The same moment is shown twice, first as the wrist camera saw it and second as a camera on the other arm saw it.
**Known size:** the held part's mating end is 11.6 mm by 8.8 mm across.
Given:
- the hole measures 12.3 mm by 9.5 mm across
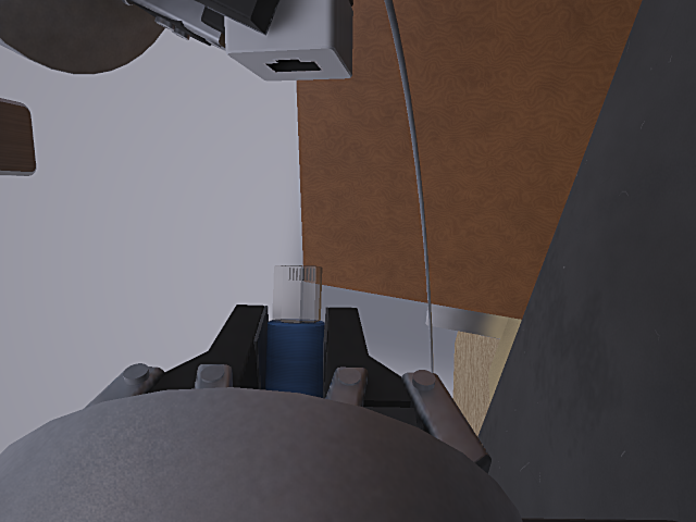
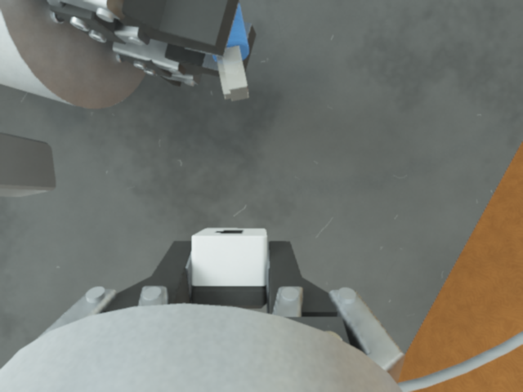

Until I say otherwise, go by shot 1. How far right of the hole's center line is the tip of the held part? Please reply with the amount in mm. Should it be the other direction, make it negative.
1

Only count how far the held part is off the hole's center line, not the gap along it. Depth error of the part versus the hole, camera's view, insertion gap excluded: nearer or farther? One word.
farther

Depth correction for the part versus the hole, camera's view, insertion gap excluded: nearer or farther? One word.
nearer

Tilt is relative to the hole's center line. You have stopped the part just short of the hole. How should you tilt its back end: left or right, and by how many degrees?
Right, 2°

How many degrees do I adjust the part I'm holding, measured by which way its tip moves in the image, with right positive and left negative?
-2°

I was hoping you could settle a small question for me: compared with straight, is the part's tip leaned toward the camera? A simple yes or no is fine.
No

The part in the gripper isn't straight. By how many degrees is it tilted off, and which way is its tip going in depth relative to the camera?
12°, tip away from the camera

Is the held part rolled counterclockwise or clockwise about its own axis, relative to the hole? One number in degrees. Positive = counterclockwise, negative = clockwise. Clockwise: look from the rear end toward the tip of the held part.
0
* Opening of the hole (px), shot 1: (294, 66)
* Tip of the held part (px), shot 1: (298, 265)
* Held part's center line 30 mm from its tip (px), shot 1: (295, 377)
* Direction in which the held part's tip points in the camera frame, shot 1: [0.03, -1.00, 0.04]
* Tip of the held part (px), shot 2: (239, 94)
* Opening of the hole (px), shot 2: (232, 231)
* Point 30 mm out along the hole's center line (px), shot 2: (232, 149)
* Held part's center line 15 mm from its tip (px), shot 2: (231, 54)
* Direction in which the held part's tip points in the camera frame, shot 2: [0.20, 0.98, -0.03]
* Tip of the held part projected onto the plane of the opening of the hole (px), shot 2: (238, 231)
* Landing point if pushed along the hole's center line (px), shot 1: (297, 69)

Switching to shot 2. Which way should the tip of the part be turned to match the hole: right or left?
Left
